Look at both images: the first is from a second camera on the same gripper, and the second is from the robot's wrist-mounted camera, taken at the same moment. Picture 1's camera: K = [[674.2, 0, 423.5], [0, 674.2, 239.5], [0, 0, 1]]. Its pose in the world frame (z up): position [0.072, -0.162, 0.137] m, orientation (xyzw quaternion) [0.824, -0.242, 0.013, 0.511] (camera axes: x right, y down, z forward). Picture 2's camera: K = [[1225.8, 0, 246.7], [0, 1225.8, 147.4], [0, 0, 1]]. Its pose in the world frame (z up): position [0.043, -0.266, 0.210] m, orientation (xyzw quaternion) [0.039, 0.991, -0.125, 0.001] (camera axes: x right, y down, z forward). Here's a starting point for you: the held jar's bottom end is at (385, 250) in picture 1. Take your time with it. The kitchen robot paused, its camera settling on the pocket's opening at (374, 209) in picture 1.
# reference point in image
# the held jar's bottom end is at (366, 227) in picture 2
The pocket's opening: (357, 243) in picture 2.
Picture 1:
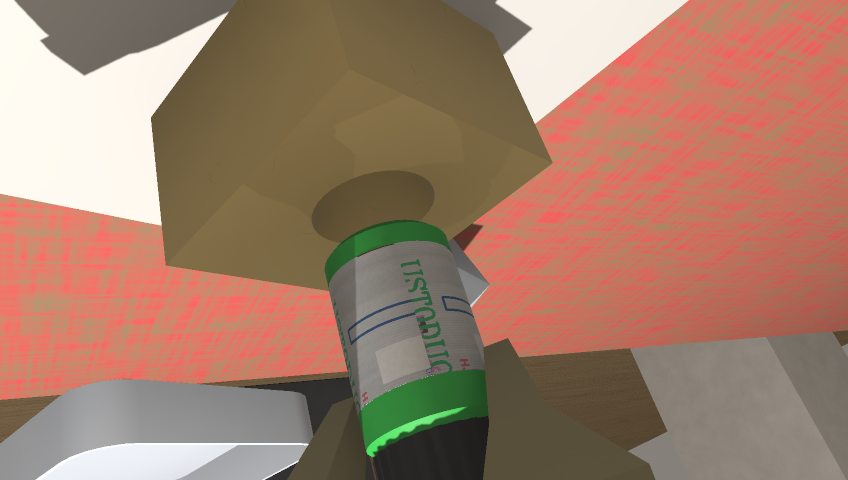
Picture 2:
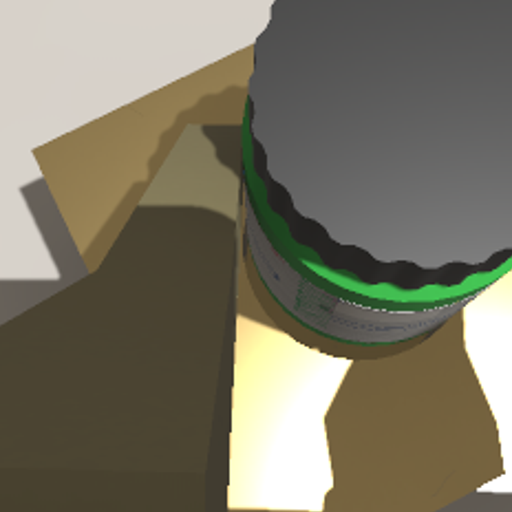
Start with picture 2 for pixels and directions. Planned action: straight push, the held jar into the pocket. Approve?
Yes. It's lined up and straight, so push it straight in.

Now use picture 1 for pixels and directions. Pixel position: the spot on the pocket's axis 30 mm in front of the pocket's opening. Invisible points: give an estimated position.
(406, 320)

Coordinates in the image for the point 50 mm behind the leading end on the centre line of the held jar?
(445, 463)

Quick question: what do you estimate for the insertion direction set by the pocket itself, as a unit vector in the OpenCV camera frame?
[-0.27, -0.84, 0.48]

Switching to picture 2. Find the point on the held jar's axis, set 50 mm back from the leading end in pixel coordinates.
(415, 116)

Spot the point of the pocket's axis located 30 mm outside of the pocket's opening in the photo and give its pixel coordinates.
(378, 196)

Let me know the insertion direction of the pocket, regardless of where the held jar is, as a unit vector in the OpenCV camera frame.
[0.01, 0.25, 0.97]

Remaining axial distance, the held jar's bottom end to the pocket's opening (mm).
11.6 mm

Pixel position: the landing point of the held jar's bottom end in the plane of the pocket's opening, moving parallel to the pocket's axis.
(359, 243)

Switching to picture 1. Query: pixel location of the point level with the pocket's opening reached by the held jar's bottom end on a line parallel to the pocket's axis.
(373, 210)
